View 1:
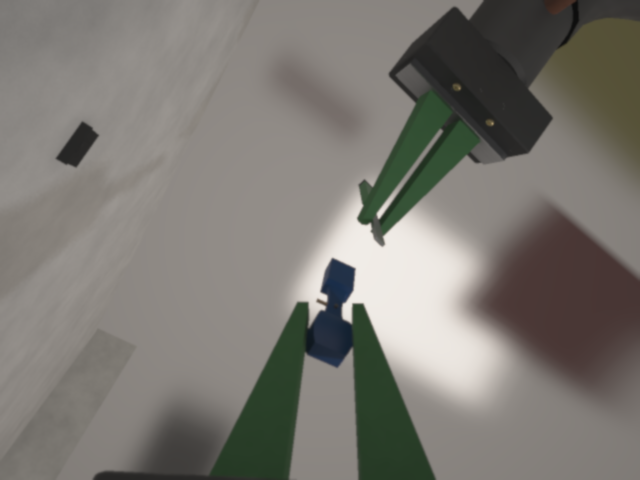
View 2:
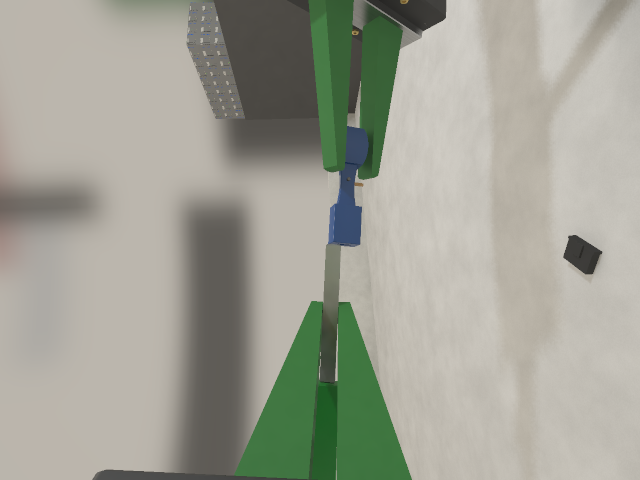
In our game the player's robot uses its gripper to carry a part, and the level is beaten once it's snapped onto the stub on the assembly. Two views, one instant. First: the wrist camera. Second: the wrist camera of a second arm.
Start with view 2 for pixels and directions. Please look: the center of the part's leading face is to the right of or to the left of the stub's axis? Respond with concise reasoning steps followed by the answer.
Leading end at (344,244), stub at (333,244)
Gap along the axis ≈ 1.1 mm
Pushed straight on, it lands at (343,246)
Its miss has a component of 10.3 px to the right
Scale that way ≈ 1.83 px/mm
Offset = 10.3 / 1.83 = 5.6 mm
=> right

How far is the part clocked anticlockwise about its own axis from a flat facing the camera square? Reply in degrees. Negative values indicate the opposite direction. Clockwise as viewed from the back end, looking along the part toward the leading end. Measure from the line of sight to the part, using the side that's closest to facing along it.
17

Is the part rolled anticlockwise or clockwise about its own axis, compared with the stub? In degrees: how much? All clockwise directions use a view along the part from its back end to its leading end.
19 deg anticlockwise

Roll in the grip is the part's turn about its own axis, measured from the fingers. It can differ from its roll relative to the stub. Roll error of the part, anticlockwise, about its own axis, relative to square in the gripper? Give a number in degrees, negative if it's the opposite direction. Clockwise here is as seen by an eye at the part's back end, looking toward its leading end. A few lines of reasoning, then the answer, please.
Across its leading end, its midline runs from (330,243) to (357,246)
Square in the fingers, that would run from (333,242) to (354,246)
So it's rolled about 25° clockwise
=> -25

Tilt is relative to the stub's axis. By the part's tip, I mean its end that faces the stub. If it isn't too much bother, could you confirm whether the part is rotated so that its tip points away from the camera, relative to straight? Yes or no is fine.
No

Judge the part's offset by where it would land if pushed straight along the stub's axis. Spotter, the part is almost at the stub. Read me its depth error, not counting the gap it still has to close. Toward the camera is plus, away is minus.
-29.3 mm

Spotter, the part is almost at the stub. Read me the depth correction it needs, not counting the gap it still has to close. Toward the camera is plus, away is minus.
+29.3 mm

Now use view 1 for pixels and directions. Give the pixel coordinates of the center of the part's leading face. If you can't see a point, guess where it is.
(340,269)

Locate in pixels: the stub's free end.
(379,242)

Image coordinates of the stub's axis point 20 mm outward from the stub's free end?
(383,257)

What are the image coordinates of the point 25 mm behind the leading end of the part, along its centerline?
(336,293)

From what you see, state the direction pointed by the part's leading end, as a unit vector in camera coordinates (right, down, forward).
[0.13, -0.47, 0.87]

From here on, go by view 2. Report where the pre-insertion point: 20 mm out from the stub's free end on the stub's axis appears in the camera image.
(335,205)

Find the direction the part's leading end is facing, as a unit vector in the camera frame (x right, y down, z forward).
[-0.06, 0.98, -0.17]

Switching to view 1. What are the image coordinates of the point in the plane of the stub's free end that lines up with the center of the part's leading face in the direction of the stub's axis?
(340,268)
